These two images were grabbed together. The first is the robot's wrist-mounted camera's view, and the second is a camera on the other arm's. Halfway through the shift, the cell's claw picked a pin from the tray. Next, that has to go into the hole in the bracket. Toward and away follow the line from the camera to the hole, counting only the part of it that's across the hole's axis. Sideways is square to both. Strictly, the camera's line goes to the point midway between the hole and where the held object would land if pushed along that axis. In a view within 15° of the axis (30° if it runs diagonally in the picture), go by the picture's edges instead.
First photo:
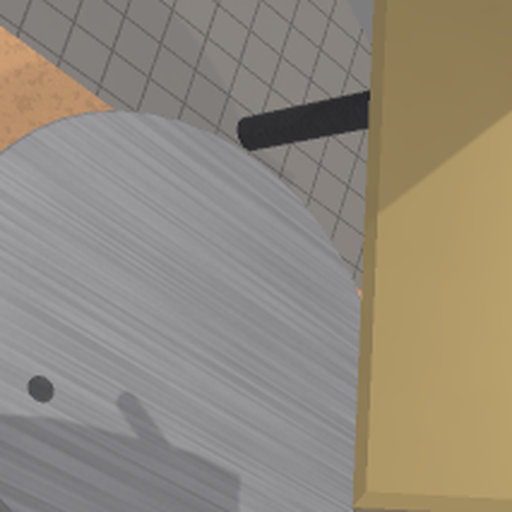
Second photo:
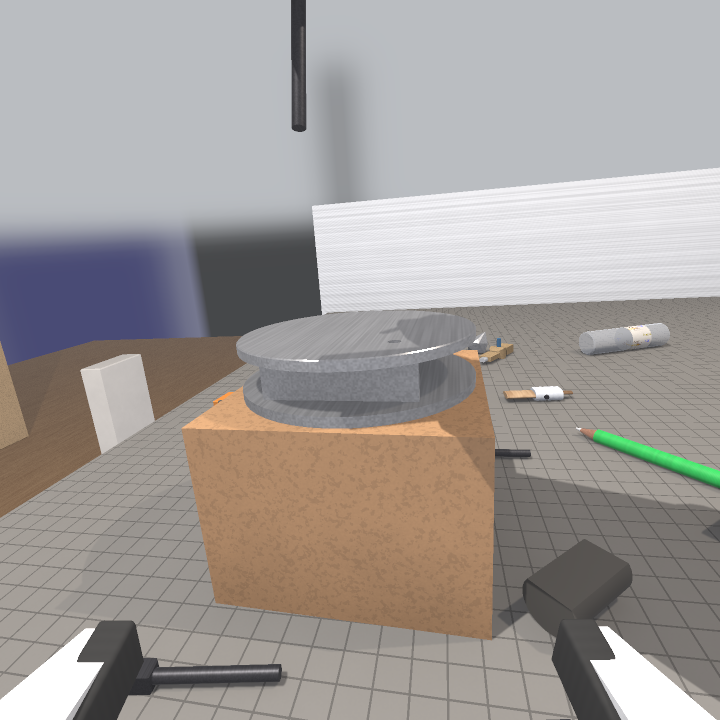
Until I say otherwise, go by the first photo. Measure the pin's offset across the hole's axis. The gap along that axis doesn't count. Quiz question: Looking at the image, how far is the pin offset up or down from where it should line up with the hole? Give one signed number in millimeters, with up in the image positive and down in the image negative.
+18.6 mm
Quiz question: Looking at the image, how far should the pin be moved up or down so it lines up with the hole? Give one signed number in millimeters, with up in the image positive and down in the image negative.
-18.6 mm
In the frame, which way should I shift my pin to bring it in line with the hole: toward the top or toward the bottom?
bottom
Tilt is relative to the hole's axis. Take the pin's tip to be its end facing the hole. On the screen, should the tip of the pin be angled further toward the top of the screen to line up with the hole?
No
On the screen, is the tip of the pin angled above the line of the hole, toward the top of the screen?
Yes
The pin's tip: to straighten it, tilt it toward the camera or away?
Away, by 6°.
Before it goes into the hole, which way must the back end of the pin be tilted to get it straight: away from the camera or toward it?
The back end must be tilted 6° toward the camera.
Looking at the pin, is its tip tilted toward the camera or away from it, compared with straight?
toward
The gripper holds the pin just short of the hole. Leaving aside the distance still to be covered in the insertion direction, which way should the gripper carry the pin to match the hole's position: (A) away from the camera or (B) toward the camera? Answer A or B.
B
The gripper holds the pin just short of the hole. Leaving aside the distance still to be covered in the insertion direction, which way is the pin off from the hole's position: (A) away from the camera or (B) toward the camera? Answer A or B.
A
